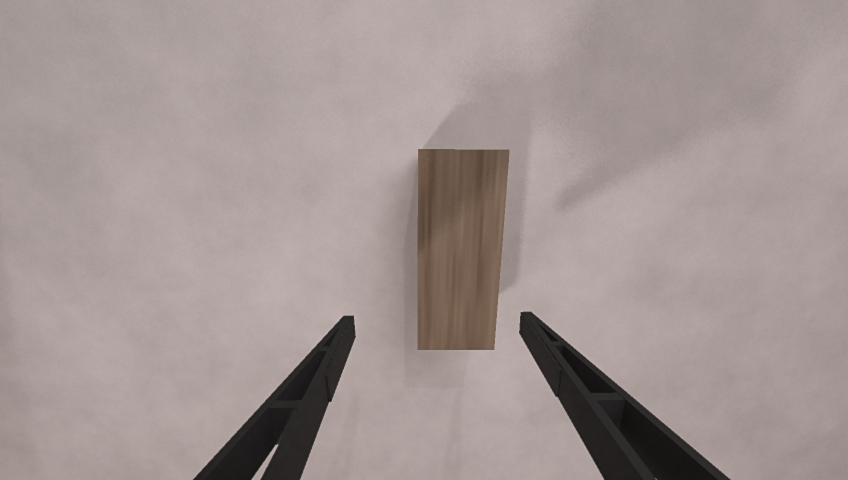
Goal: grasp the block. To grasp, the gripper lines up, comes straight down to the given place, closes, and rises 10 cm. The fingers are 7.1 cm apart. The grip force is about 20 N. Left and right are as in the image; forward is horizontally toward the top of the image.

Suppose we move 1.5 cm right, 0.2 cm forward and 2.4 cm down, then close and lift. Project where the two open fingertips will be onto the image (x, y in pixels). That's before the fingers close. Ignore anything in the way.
(395, 296) and (534, 292)

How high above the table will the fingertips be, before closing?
6.0 cm

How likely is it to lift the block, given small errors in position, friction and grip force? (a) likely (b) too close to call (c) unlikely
c

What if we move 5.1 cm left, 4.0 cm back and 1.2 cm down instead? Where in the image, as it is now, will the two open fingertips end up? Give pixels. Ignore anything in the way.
(264, 385) and (404, 381)

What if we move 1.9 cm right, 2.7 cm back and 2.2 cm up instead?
(396, 418) and (582, 414)
